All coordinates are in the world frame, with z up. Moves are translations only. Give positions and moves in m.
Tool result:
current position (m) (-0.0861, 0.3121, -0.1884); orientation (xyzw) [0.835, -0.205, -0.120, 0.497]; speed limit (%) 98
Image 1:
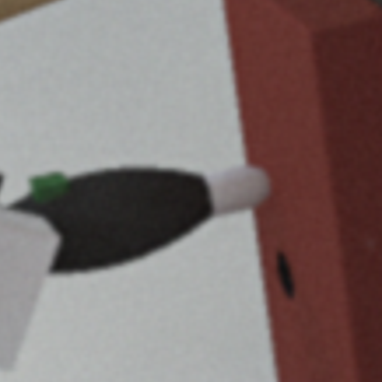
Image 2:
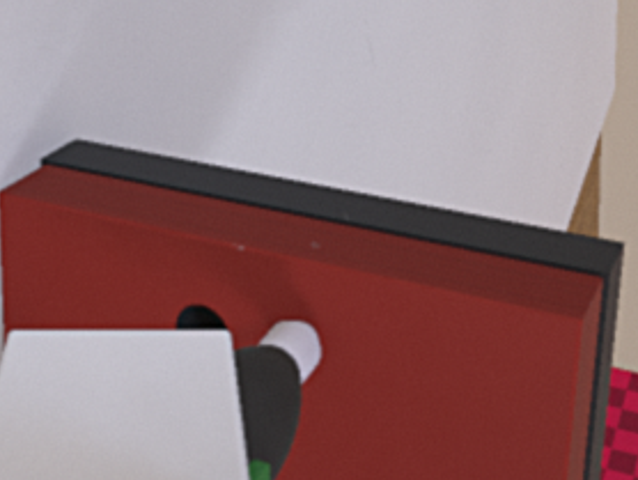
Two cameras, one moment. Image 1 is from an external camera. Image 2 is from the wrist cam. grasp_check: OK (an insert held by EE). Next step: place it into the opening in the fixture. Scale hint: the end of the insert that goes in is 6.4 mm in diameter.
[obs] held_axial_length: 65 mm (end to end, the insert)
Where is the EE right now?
(-0.0861, 0.3121, -0.1884)
